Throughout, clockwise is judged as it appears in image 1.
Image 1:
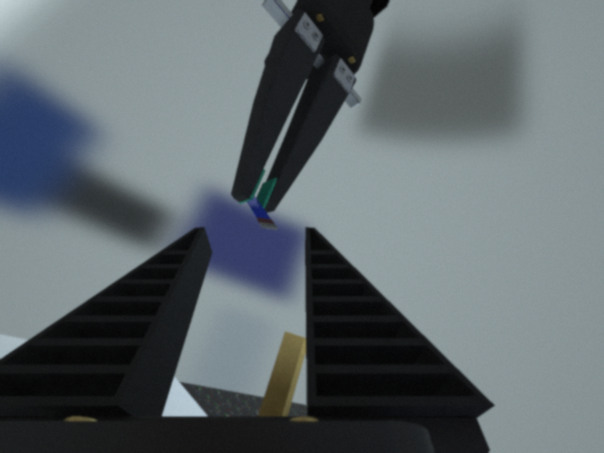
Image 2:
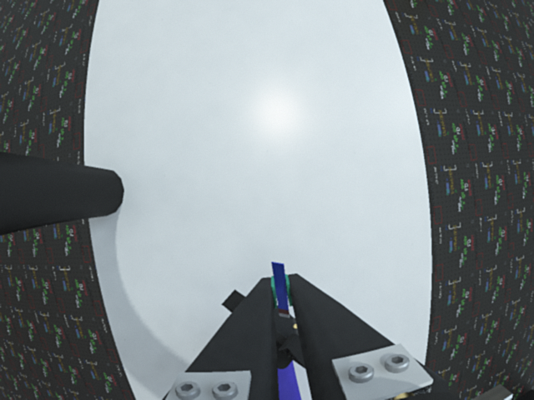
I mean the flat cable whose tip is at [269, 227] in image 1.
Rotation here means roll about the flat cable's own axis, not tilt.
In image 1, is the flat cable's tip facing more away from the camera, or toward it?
toward

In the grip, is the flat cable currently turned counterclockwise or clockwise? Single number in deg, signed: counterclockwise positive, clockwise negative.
23
